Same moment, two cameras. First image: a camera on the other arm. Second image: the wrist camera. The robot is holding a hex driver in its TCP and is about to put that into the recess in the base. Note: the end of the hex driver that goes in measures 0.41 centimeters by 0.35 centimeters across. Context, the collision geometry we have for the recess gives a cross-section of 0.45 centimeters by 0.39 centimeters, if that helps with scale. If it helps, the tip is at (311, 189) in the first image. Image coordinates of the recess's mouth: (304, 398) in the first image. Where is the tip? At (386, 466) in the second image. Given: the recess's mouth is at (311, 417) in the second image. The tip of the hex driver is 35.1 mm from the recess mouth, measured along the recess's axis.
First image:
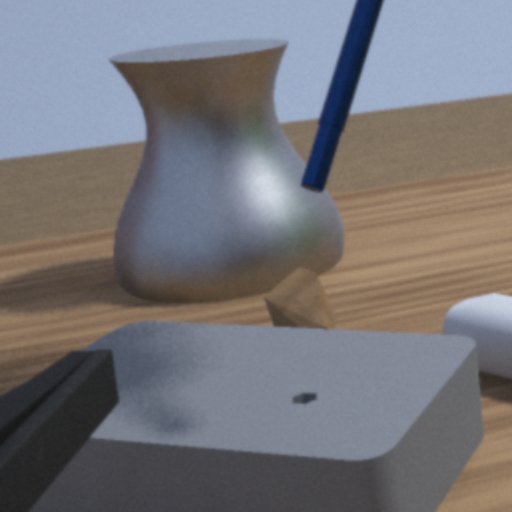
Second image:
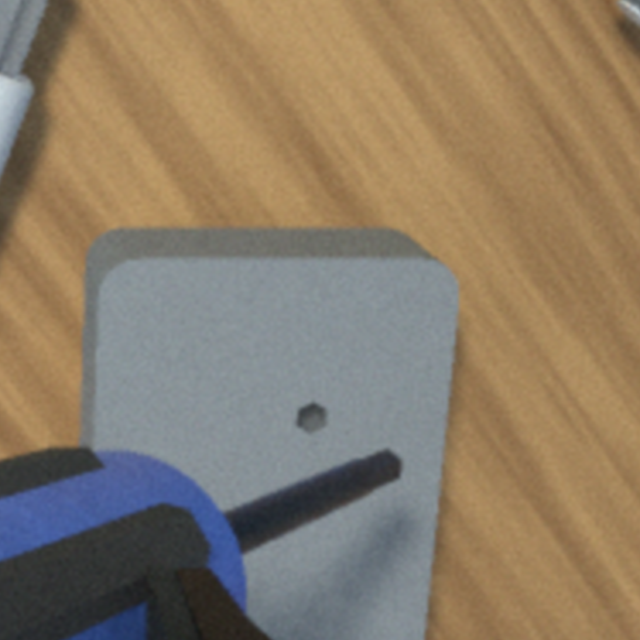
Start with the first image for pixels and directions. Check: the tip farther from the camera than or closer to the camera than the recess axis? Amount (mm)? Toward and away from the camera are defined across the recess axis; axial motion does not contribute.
closer, 3.2 mm
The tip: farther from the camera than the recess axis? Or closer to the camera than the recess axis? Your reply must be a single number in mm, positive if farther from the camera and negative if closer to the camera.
-3.2
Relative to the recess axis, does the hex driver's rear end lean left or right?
right
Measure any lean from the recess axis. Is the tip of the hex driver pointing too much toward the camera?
Yes
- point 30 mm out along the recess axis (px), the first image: (278, 221)
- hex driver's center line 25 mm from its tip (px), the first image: (358, 37)
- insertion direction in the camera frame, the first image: [0.07, 0.95, 0.30]
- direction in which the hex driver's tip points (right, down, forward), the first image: [-0.25, 0.95, -0.18]
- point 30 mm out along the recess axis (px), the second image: (369, 503)
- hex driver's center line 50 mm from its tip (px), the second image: (214, 541)
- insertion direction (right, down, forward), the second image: [0.00, -0.31, 0.95]
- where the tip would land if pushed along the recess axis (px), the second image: (315, 371)
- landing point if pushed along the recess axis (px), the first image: (340, 400)
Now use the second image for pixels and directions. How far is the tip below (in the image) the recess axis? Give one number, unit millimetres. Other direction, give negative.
-6.4
